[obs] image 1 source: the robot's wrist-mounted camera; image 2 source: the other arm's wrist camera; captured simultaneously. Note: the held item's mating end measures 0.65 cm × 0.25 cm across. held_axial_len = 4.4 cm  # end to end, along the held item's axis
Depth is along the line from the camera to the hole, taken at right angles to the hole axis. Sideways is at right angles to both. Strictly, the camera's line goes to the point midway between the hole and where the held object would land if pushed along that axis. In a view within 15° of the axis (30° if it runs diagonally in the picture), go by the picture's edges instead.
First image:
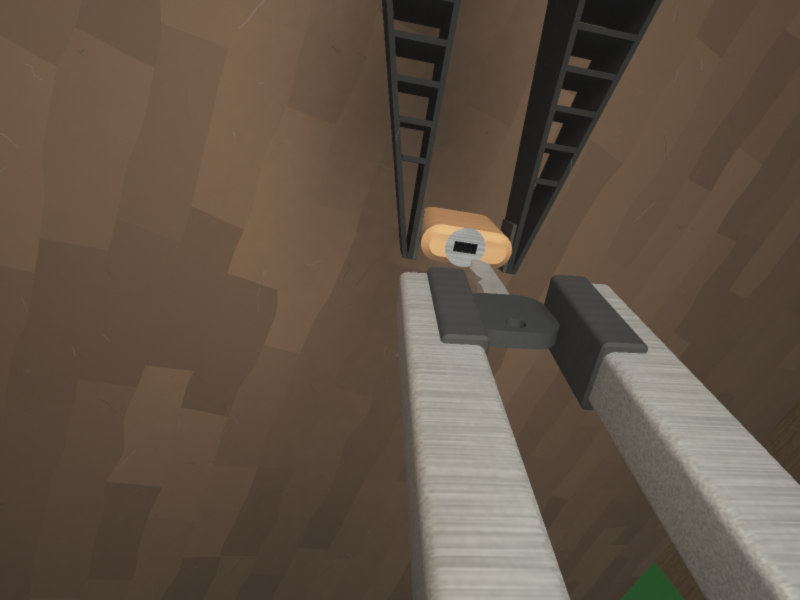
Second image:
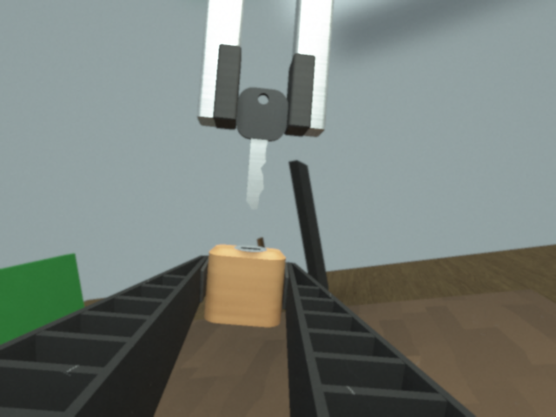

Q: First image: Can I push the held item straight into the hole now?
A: No. Twist the held item 5° clockwise, as seen from its back end. Then slide it straight in.
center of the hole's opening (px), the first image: (465, 247)
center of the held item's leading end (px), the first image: (474, 263)
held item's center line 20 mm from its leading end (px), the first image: (490, 291)
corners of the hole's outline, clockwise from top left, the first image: (454, 240), (477, 244), (475, 254), (452, 251)
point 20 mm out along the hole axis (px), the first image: (478, 270)
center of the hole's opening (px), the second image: (250, 248)
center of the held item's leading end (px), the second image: (254, 209)
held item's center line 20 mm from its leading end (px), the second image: (258, 155)
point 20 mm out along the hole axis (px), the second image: (254, 195)
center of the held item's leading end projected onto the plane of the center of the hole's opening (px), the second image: (251, 248)
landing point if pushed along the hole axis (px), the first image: (464, 247)
